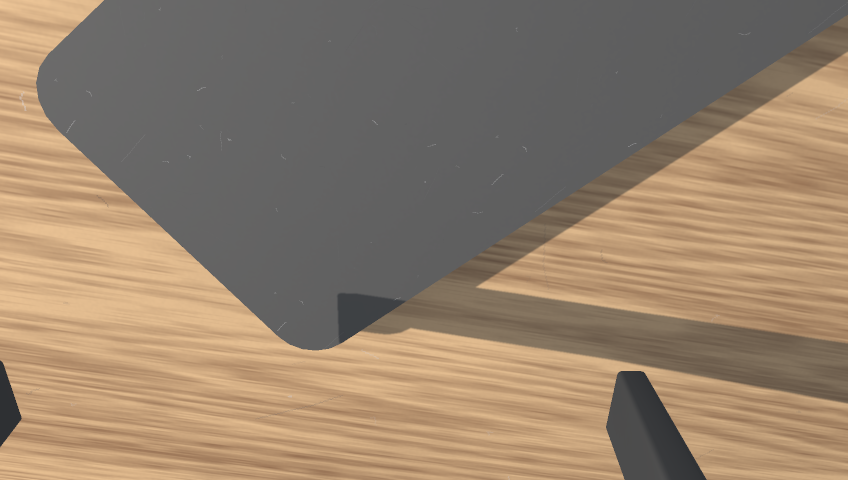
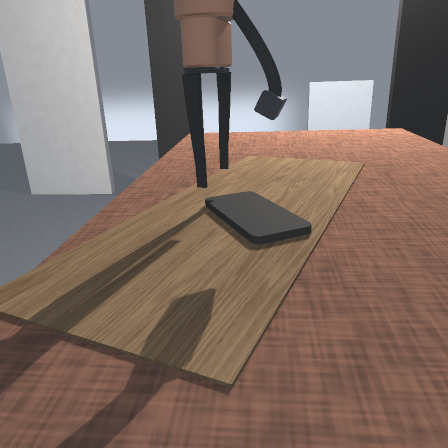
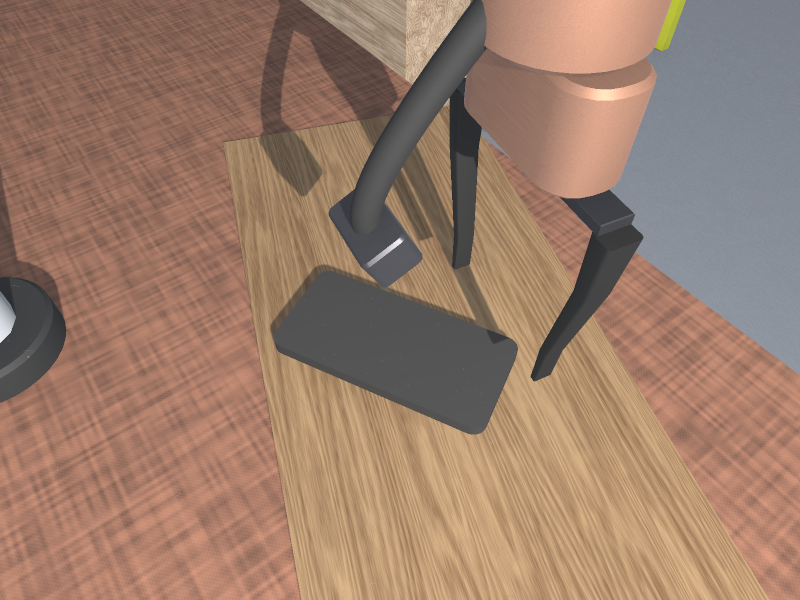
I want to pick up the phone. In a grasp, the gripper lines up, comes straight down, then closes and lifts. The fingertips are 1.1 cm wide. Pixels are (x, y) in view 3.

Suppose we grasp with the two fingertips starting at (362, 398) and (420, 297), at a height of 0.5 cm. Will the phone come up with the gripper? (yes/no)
yes
